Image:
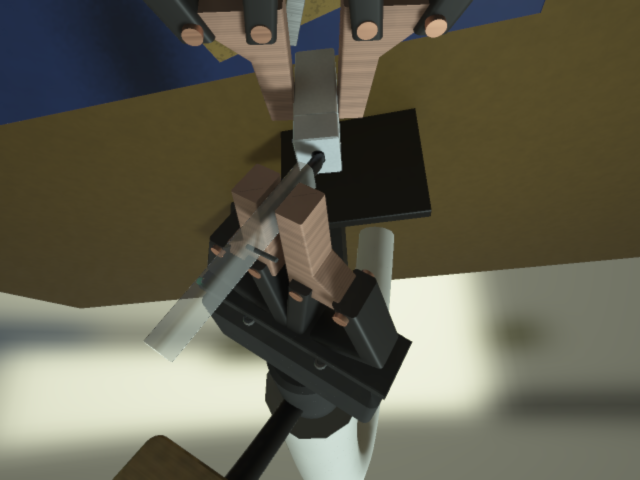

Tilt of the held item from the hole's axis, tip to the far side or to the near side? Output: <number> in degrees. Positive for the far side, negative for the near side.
5

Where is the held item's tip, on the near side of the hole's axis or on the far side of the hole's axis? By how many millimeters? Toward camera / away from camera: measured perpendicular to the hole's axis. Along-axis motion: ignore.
near side, 1.8 mm

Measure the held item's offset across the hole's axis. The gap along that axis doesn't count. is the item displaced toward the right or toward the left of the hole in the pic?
toward the right

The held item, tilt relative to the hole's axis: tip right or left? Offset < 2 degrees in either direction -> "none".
right

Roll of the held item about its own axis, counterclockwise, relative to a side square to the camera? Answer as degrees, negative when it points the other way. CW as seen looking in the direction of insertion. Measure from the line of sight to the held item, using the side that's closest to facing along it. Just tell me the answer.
35
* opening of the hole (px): (318, 157)
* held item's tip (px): (322, 156)
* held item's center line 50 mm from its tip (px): (201, 300)
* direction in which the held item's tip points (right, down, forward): [0.52, -0.72, 0.46]
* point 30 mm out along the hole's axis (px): (319, 252)
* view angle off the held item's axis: 52 degrees
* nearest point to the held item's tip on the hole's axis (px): (318, 160)
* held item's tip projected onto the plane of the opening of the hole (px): (322, 153)
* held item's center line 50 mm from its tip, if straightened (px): (326, 338)
